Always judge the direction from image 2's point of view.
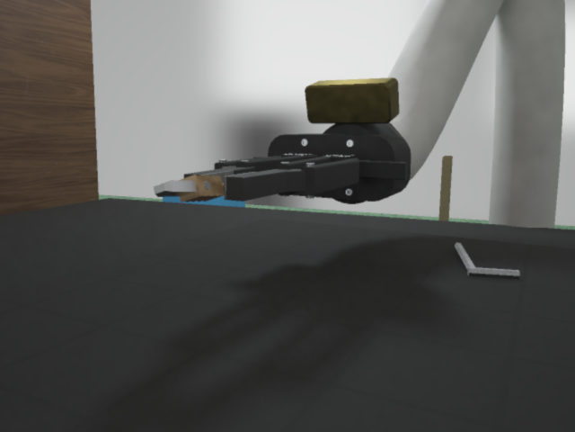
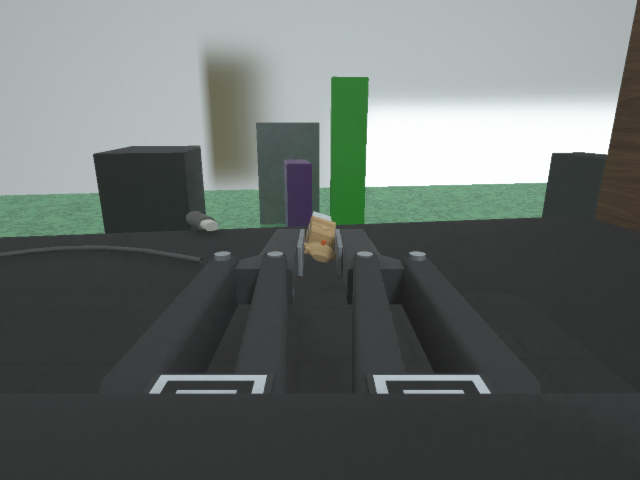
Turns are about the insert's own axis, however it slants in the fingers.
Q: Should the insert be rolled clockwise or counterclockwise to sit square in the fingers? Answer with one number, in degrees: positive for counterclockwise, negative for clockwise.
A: 18

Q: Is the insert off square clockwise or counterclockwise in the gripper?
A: clockwise
